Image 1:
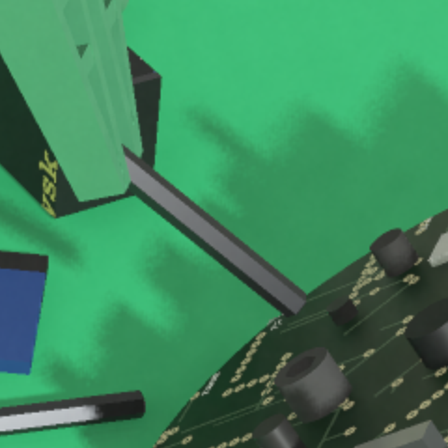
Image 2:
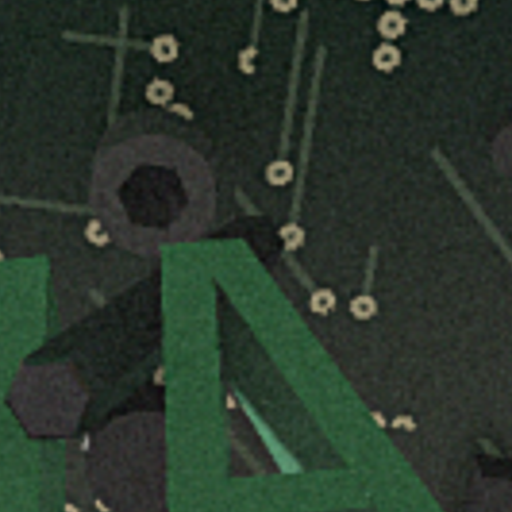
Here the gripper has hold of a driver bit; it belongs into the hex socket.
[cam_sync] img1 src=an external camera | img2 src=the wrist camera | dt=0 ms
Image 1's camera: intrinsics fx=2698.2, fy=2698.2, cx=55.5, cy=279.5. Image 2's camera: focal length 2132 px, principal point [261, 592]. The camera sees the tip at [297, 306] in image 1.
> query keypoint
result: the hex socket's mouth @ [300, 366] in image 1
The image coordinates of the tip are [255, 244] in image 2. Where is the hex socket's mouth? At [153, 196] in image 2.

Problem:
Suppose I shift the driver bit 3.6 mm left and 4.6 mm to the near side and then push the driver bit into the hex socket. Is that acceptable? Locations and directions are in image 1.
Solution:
Not yet. Swing the driver bit's tail end 15 degrees right and 7 degrees to the far side, pivoting on its tip. Turn it 13 degrees clockwise, as seen from its tail end. Then make that move, and guide it straight in.
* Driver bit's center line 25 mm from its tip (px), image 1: [139, 178]
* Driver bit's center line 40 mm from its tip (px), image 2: [54, 395]
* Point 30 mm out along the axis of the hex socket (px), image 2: [142, 408]
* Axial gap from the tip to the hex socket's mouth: 4.7 mm
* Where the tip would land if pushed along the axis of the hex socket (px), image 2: [253, 216]
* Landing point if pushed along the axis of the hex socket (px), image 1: [318, 337]

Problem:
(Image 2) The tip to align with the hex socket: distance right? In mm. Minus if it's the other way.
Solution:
-5.7

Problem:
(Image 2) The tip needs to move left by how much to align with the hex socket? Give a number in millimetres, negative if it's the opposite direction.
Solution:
+5.7
